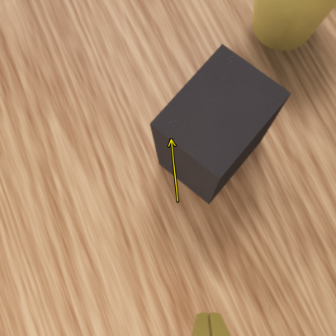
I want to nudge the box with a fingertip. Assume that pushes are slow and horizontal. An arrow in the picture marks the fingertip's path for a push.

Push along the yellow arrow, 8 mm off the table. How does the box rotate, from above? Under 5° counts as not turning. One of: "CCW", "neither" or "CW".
CW
